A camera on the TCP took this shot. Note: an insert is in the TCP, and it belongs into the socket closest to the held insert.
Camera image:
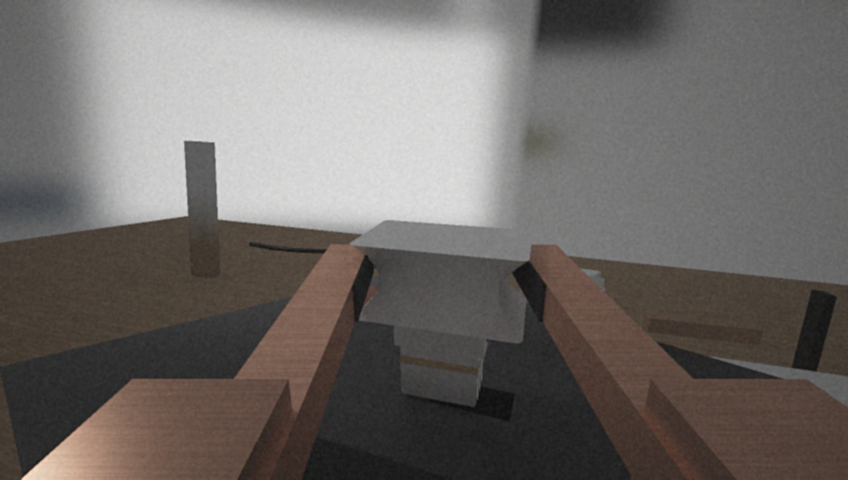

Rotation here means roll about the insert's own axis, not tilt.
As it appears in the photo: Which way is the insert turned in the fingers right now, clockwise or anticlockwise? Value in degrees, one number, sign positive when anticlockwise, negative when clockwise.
-15.9
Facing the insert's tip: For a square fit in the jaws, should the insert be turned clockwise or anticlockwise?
Clockwise
